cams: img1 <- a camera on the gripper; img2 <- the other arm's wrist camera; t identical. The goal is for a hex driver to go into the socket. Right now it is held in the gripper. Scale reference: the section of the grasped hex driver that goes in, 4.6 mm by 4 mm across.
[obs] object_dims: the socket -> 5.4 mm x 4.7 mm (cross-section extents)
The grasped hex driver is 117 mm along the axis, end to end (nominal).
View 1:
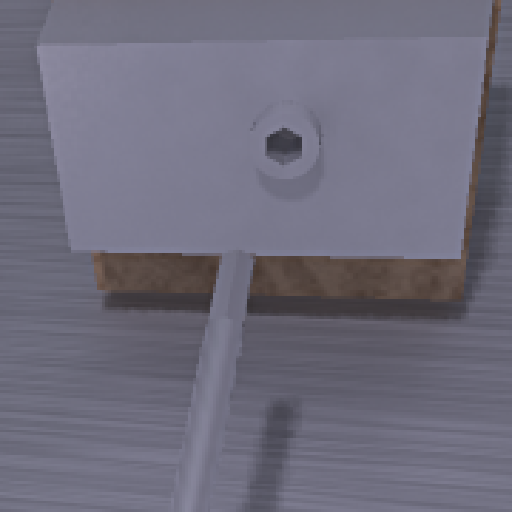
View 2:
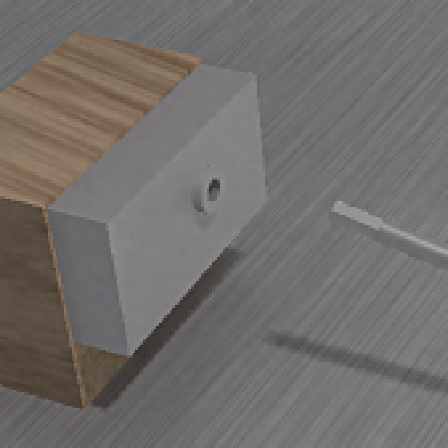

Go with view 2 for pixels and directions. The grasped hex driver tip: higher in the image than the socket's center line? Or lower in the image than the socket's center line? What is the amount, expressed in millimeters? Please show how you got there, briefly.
Tip at (333, 210), socket at (213, 190)
Gap along the axis ≈ 26.8 mm
Pushed straight in, it lands at (208, 181)
Its miss has a component of 7.3 px toward the top of the picture
Scale that way ≈ 5.16 px/mm
Offset = 7.3 / 5.16 = 1.4 mm
Answer: higher, 1.4 mm
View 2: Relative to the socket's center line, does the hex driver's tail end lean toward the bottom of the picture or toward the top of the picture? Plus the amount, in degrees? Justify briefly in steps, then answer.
Tip at (333, 210)
10 mm back along its center line: (380, 230)
If it were straight, that would be at (381, 221)
The difference has a component of 8.9 px toward the bottom of the picture
At about 5.39 px/mm, that's 8.9 / 5.39 = 1.7 mm
Its tail end leans asin(1.7 / 10) = 10° that way, so its tip points toward the top of the picture
Answer: down, 10°
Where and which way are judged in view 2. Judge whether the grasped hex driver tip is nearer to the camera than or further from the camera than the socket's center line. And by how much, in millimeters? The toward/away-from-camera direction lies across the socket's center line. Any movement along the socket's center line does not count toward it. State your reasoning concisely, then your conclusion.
View 2: tip at (333, 210), socket at (213, 190)
View 1: tip at (237, 261), socket at (284, 146)
Let g be the gap along the axis, d the offset away from view 2's camera, and s the offset downward in view 2
s ≈ -1.4 mm
In view 2 it looks 22.6 mm out along the axis: 0.89 g + 0.45 d = 22.6
In view 1 it looks -2.3 mm across the axis (right is positive): 0.91 d - 0.41 s = -2.3
Solving: g = 27.0 mm, d = -3.2 mm
Answer: nearer, 3.2 mm
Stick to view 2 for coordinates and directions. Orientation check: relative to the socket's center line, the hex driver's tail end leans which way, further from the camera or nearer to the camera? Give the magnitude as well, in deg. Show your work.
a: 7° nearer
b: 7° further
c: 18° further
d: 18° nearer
If it were straight, the hex driver would be seen about 68° from end-on
It's seen about 75° from end-on
Its tail end leans 75 - 68 = 7° further from the camera, so its tip points nearer to the camera
Answer: b
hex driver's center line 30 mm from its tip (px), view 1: (196, 476)
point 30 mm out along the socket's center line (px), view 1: (248, 300)
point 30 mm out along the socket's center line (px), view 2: (352, 222)
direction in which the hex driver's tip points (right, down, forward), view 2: [-0.89, -0.40, 0.20]
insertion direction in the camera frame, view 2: [-0.91, -0.24, 0.34]
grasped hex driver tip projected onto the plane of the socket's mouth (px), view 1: (271, 124)
